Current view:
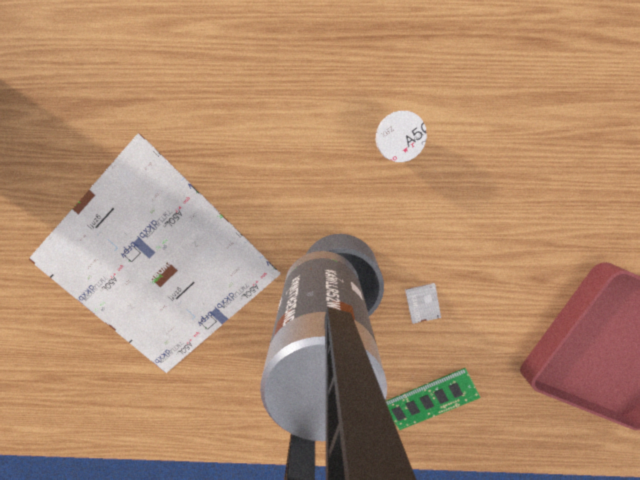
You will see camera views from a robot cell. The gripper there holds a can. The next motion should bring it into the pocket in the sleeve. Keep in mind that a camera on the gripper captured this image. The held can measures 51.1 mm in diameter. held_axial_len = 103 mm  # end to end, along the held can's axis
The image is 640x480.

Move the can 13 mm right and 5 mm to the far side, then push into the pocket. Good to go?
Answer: Yes. It's already straight, so go ahead.
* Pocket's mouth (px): x=341, y=288
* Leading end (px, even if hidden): x=322, y=284
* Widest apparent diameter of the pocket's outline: 76 px
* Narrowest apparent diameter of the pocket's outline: 69 px
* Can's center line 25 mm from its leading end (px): x=322, y=301
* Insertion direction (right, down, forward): [0.03, -0.29, 0.96]
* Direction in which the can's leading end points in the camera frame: [0.00, -0.29, 0.96]
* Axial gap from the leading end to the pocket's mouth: 3 mm
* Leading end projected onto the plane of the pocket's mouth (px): x=322, y=282
